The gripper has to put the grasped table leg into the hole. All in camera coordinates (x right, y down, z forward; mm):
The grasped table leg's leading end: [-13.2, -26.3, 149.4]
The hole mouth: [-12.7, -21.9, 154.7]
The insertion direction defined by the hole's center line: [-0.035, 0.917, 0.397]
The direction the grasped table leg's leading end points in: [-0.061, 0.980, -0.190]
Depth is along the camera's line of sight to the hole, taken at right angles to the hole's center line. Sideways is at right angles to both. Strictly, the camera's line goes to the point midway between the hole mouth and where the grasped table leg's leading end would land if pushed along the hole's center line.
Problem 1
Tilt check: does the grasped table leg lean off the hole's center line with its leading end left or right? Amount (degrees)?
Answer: Left, 4°
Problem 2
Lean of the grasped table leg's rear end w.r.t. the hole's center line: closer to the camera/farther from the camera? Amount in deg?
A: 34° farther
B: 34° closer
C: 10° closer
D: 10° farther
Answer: A
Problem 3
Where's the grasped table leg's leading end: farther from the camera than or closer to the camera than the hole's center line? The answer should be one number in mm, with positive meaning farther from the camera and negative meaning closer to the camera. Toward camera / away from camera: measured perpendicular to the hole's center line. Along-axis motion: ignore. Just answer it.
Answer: -3.0
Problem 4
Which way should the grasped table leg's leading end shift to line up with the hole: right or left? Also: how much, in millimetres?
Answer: Right, 0.9 mm
